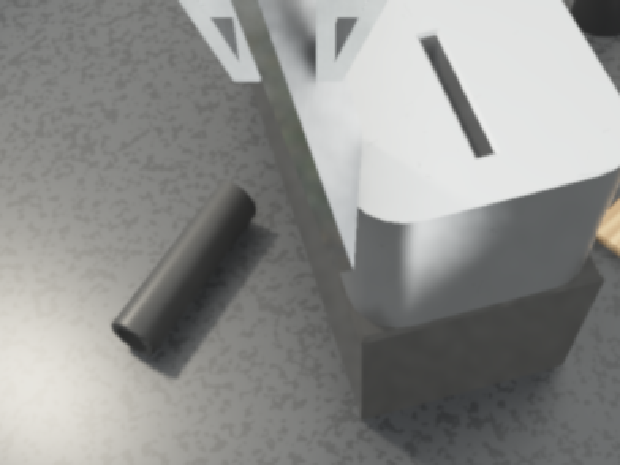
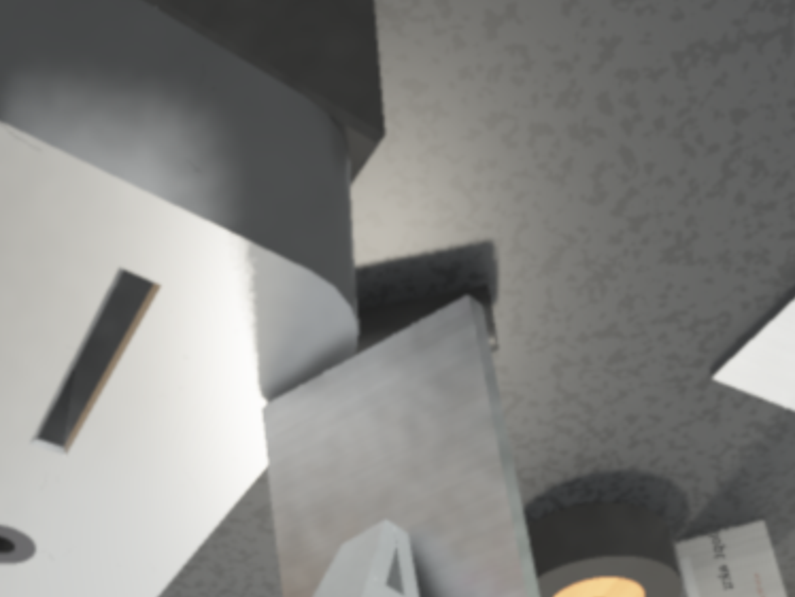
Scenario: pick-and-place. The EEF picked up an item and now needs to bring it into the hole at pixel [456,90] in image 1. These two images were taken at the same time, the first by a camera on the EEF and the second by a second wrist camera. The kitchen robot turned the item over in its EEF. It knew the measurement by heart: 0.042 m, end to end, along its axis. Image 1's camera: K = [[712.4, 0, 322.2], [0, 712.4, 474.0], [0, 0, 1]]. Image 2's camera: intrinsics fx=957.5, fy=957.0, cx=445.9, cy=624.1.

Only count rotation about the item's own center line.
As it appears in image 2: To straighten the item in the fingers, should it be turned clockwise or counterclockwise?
Counterclockwise

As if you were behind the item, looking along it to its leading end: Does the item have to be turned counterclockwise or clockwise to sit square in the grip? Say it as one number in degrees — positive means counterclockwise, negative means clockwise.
+4.1
